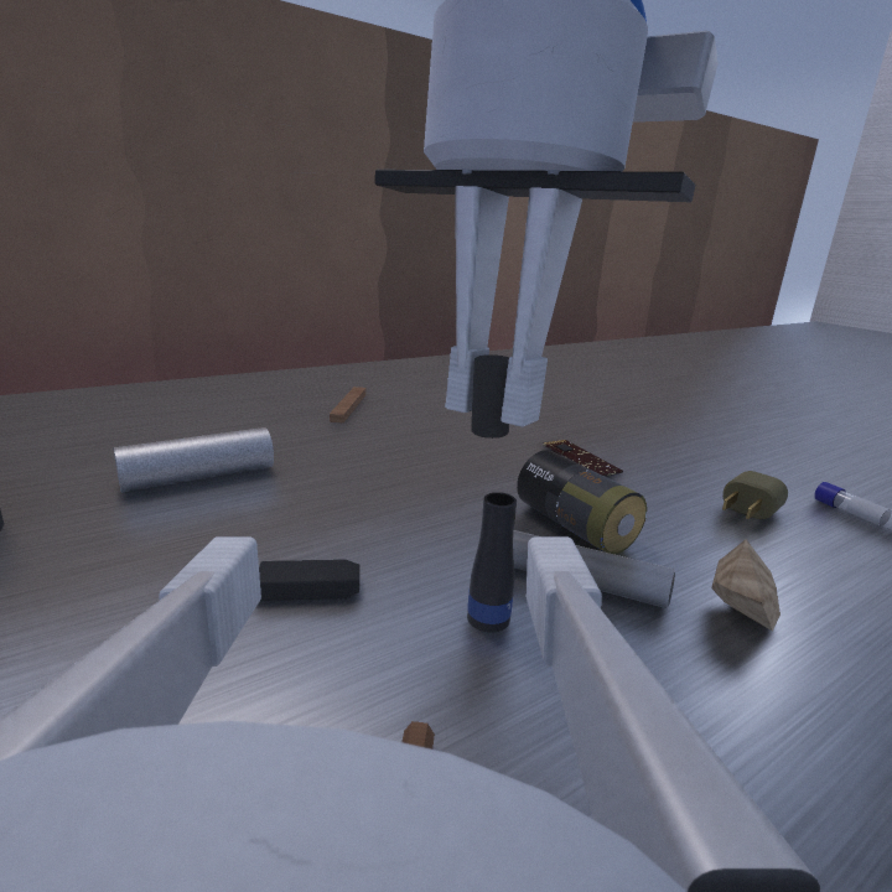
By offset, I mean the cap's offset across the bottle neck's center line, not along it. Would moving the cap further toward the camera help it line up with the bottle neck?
Yes
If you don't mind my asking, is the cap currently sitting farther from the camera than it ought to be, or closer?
farther
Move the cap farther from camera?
No
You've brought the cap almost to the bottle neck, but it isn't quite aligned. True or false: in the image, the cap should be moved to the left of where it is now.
False
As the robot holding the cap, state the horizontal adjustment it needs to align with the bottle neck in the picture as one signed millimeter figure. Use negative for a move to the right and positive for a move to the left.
-6.5 mm
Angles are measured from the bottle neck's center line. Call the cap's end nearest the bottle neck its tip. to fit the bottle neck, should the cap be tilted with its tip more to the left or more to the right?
left
